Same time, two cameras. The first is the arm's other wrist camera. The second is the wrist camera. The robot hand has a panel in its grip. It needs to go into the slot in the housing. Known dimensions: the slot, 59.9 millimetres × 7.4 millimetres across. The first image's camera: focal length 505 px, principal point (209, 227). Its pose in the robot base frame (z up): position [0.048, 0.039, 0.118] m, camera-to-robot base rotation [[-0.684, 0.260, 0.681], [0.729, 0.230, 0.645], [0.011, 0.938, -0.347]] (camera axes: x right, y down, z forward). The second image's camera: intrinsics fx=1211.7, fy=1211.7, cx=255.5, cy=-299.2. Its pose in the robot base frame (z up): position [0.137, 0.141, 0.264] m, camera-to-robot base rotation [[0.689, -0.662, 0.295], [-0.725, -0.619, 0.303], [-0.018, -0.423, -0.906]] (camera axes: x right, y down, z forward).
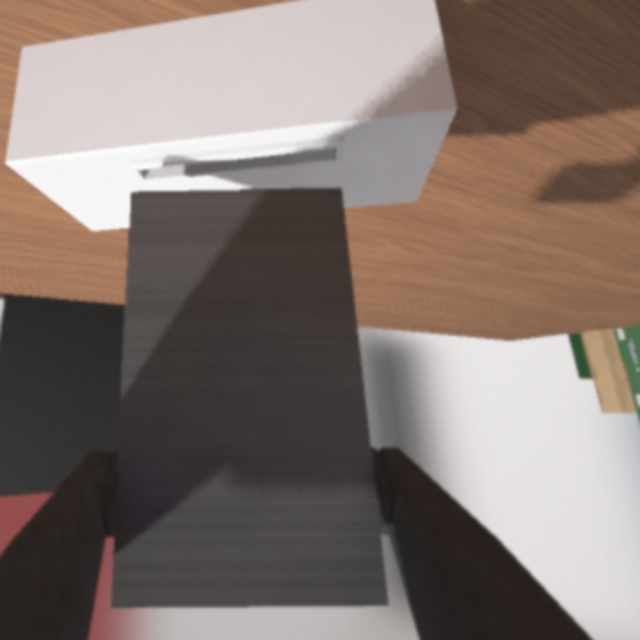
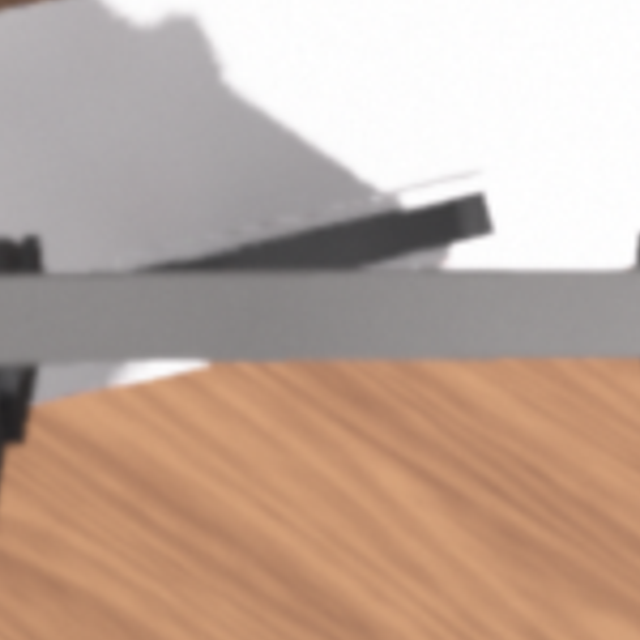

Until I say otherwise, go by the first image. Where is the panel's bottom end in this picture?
(235, 193)
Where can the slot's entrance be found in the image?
(234, 164)
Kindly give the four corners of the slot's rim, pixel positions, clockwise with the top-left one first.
(136, 169), (336, 147), (335, 159), (144, 180)
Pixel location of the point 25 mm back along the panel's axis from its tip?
(238, 278)
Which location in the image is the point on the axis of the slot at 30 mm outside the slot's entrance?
(237, 260)
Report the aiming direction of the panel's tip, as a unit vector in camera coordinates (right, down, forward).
[-0.01, -0.94, 0.35]
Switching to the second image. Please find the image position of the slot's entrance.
(314, 252)
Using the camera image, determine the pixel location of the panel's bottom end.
(318, 291)
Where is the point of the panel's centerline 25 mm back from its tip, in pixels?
(323, 295)
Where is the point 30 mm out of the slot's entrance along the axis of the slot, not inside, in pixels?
(319, 250)
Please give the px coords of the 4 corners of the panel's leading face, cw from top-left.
(125, 270), (509, 266), (514, 313), (124, 317)
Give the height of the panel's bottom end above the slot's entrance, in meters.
0.012
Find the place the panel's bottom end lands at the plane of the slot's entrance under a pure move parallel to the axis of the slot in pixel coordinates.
(316, 290)
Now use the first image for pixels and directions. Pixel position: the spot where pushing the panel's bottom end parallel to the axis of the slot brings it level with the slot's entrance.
(234, 156)
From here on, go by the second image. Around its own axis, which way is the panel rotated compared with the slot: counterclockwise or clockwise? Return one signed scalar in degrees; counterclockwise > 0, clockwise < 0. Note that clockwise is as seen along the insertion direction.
-11
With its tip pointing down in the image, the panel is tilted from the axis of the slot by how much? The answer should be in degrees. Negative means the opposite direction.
0
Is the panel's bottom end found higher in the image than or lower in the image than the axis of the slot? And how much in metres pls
0.006 m lower
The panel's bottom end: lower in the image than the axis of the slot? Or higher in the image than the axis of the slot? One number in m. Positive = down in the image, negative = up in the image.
0.006
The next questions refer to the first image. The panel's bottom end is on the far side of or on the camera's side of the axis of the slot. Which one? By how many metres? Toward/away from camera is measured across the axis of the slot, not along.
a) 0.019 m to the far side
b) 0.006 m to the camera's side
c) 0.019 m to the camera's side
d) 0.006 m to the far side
b
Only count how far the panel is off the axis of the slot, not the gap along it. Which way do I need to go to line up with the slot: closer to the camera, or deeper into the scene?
Deeper into the scene.
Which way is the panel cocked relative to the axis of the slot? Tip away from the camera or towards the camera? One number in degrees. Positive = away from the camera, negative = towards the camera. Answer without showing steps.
0
